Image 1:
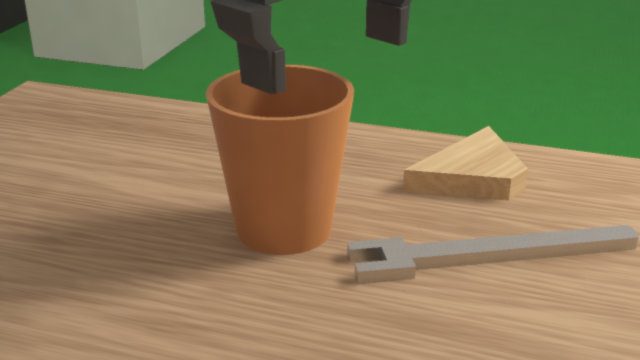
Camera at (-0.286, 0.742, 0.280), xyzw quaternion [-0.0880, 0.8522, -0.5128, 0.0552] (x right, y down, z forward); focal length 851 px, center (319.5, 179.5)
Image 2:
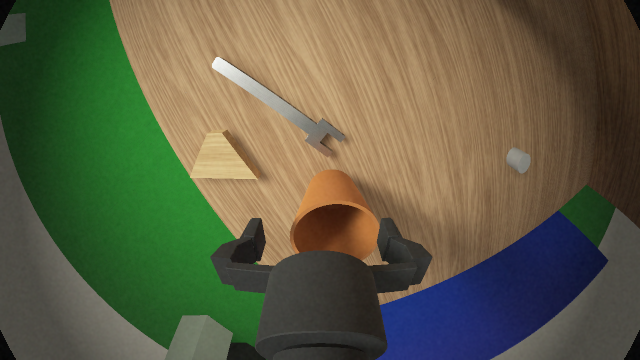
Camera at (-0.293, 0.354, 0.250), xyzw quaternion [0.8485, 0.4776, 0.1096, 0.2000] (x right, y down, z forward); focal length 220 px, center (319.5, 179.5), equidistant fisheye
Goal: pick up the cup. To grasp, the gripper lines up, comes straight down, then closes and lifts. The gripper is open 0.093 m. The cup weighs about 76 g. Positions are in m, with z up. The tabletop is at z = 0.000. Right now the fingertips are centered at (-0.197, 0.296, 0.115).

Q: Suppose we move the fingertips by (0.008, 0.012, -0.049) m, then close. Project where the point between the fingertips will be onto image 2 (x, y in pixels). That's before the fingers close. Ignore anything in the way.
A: (335, 199)

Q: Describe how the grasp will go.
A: It's held firmly, and lifts cleanly.
